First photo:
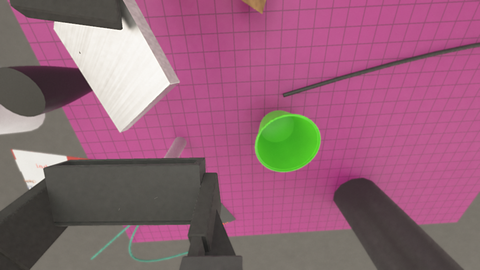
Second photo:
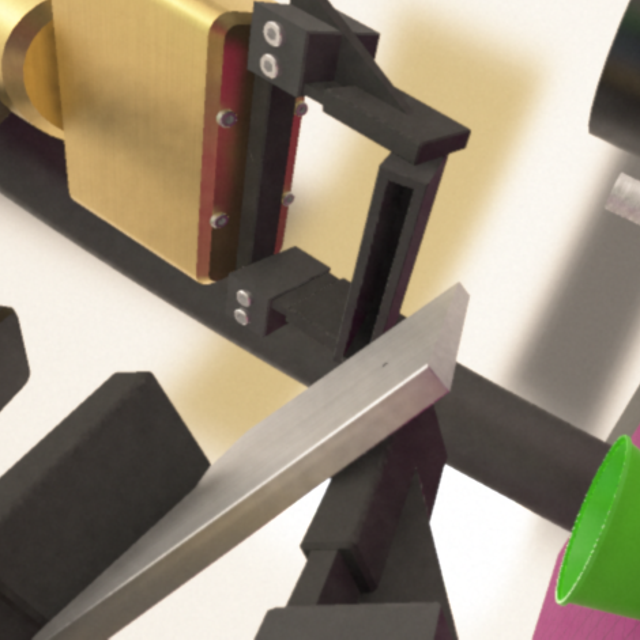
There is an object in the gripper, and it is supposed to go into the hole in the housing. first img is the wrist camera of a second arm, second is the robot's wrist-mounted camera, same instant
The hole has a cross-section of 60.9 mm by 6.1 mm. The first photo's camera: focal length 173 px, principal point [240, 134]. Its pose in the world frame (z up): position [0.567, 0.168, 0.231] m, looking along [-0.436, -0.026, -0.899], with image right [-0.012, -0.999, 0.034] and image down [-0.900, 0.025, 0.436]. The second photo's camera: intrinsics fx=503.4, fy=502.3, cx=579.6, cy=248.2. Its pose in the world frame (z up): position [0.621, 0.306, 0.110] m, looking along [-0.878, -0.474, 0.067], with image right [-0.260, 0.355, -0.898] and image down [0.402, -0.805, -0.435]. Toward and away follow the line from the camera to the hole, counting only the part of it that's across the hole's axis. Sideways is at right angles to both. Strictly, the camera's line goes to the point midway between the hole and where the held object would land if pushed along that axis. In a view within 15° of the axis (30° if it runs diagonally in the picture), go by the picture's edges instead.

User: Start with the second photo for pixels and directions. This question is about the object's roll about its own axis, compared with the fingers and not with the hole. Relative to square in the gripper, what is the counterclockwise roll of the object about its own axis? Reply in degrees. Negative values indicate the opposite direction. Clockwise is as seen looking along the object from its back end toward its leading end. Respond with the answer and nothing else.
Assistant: 33

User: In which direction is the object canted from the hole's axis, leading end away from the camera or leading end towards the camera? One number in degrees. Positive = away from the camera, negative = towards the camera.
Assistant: 26

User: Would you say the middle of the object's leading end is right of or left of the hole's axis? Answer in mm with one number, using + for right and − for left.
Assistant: 6

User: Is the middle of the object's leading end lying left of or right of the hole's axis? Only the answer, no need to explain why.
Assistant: right

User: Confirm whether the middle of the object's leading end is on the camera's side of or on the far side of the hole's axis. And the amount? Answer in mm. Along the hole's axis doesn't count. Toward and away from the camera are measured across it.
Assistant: far side, 5 mm

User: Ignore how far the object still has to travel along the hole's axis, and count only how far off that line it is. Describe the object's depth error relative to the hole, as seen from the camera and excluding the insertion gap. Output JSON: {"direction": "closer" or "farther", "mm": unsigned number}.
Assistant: {"direction": "farther", "mm": 5}

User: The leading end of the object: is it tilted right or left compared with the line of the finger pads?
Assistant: left

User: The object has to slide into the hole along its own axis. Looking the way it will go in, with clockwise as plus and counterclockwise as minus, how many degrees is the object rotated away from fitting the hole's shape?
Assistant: +34°

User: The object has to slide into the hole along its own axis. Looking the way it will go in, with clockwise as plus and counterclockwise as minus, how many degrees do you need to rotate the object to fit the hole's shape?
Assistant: -34°
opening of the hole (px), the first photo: [129, 161]
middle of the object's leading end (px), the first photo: [143, 112]
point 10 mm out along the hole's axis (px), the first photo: [126, 140]
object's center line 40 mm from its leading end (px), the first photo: [93, 29]
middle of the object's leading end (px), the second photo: [361, 361]
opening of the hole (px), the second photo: [374, 282]
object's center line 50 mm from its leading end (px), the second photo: [268, 479]
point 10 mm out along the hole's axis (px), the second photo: [361, 305]
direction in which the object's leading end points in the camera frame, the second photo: [-0.17, -0.11, 0.98]
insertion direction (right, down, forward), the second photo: [-0.01, -0.51, 0.86]
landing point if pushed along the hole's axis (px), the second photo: [390, 305]
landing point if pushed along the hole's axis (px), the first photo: [148, 158]
